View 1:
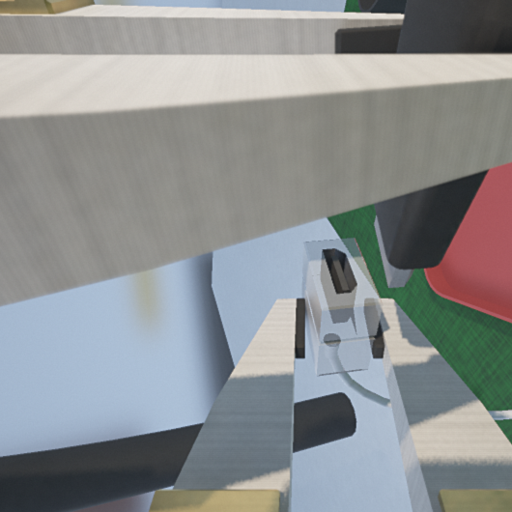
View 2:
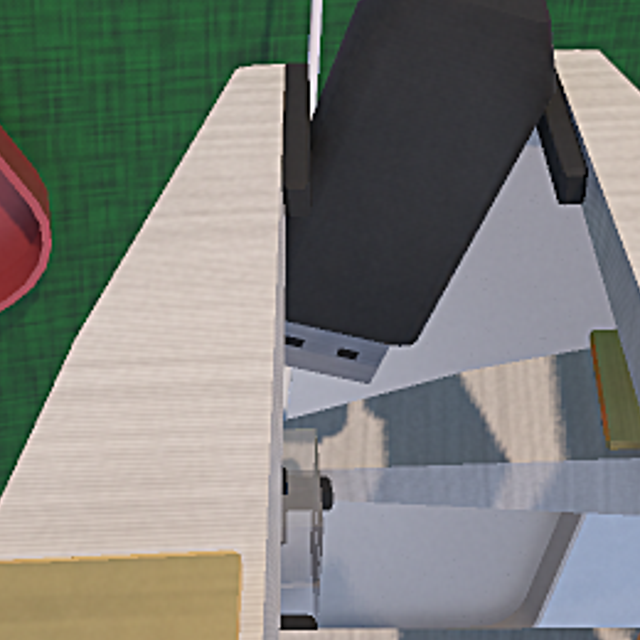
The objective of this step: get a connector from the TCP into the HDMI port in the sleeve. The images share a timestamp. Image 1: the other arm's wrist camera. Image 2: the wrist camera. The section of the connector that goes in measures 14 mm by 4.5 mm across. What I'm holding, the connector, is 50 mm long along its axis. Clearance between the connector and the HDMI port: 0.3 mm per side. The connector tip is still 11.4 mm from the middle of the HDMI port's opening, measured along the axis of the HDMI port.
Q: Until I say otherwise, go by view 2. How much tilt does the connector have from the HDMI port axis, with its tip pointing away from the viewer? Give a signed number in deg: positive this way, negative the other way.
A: +4

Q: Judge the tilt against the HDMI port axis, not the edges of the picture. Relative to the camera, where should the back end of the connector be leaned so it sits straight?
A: Away from the camera

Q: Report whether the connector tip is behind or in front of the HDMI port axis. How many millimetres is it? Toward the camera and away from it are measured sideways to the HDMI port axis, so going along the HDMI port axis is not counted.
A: 6.8 mm behind

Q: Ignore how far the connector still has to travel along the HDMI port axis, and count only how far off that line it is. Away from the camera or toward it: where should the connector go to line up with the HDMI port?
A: Toward it

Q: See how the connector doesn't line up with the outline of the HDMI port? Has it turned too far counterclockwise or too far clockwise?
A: clockwise

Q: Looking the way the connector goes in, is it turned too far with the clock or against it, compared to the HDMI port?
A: With it

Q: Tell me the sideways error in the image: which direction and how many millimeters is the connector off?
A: Right, 9.5 mm

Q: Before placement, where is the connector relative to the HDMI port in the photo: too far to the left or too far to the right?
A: It's too far to the right.
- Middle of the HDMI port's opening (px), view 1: (340, 269)
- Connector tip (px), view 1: (393, 254)
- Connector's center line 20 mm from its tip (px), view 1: (420, 171)
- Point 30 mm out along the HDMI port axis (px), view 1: (356, 132)
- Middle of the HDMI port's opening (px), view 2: (221, 476)
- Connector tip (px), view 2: (309, 355)
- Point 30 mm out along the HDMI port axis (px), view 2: (218, 275)
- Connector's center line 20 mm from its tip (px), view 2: (367, 231)
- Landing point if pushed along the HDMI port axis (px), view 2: (305, 424)
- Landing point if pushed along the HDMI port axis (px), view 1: (383, 298)
